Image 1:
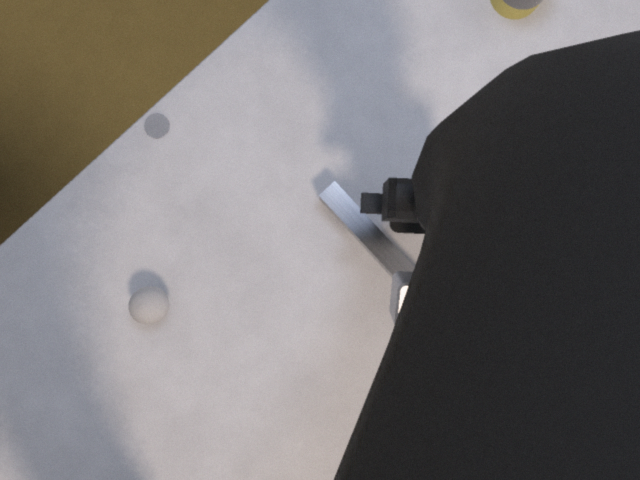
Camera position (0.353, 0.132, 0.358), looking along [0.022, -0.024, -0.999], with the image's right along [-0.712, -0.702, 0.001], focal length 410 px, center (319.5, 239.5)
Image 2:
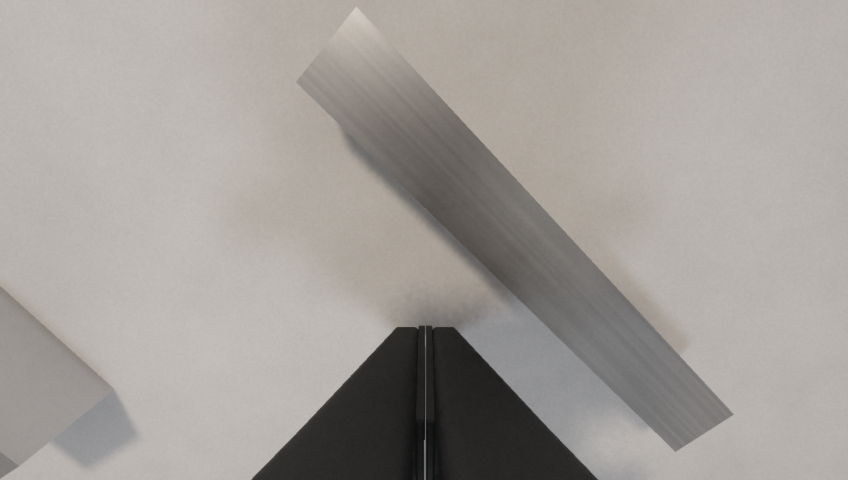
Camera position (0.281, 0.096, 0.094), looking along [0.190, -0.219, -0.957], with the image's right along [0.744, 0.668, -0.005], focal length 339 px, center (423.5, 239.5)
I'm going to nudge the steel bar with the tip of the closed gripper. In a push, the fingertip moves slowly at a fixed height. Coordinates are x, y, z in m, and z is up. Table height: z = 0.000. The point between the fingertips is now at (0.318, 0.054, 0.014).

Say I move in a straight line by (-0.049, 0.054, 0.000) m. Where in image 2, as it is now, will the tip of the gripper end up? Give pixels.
(424, 53)

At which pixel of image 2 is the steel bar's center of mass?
(532, 256)

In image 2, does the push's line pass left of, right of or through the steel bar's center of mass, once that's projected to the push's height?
Left of it

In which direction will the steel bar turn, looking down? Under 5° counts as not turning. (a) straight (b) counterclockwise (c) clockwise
c

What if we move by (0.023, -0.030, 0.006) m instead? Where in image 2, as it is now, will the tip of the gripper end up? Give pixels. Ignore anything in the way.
(415, 477)
